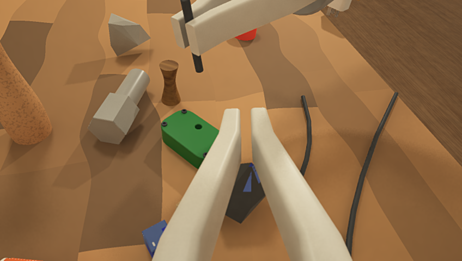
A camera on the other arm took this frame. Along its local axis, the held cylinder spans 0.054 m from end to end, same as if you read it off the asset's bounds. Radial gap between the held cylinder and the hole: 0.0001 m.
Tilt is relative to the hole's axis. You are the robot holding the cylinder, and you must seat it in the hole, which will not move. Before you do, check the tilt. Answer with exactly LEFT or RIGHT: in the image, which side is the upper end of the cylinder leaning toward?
LEFT

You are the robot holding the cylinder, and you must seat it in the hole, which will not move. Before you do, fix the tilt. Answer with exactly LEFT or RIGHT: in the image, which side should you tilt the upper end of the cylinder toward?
RIGHT
